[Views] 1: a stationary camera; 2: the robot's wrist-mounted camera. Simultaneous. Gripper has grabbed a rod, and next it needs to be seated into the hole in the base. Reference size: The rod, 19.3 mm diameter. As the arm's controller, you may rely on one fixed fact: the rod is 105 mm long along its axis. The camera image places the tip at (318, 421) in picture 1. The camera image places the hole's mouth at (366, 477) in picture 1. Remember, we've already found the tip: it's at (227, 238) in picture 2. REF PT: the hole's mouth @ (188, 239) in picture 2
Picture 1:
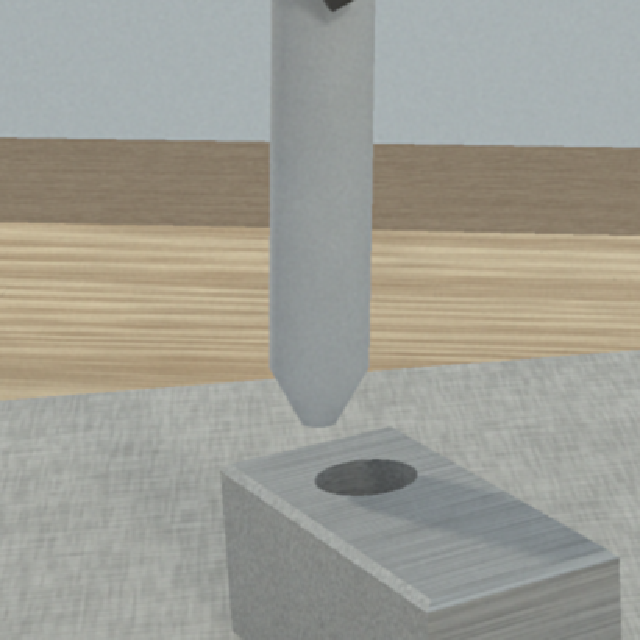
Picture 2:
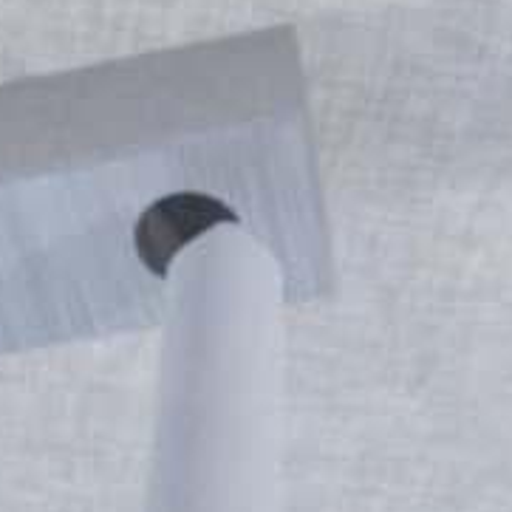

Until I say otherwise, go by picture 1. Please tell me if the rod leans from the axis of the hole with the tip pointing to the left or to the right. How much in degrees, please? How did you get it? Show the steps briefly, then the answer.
Tip at (318, 421)
50 mm back along its center line: (321, 175)
If it were straight, that would be at (303, 174)
The difference has a component of 18.1 px to the right
At about 5.3 px/mm, that's 18.1 / 5.3 = 3.4 mm
Its tail end leans asin(3.4 / 50) = 4° that way, so its tip points to the left
Answer: 4° left
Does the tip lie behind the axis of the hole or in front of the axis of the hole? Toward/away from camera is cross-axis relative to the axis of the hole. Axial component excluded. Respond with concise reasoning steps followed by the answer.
Picture 1: tip at (318, 421), hole at (366, 477)
Picture 2: tip at (227, 238), hole at (188, 239)
Let g be the gap along the axis, d the offset away from picture 1's camera, and s the offset to the right in picture 1
s ≈ -8.6 mm
In picture 1 it looks 11.6 mm out along the axis: 0.94 g + 0.35 d = 11.6
In picture 2 it looks 6.7 mm across the axis (right is positive): 0.98 d - 0.18 s = 6.7
Solving: g = 10.4 mm, d = 5.3 mm
Answer: behind
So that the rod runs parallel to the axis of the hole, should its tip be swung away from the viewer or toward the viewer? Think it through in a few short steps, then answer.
If it were straight, the rod would be seen about 71° from end-on
It's seen about 69° from end-on
Its tail end leans 71 - 69 = 2° toward the viewer, so its tip points away from the viewer
Answer: toward
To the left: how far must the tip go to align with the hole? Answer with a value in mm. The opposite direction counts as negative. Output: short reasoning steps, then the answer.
Tip at (318, 421), hole at (366, 477)
Gap along the axis ≈ 10.5 mm
Pushed straight in, it lands at (321, 471)
Its miss has a component of 44.0 px to the left
Scale that way ≈ 5.14 px/mm
Offset = 44.0 / 5.14 = 8.6 mm
Answer: -8.6
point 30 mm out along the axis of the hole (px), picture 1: (357, 331)
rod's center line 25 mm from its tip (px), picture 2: (222, 335)
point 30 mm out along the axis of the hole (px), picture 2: (186, 342)
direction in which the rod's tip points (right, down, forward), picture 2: [0.01, -0.75, 0.66]
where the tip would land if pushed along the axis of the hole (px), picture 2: (226, 205)
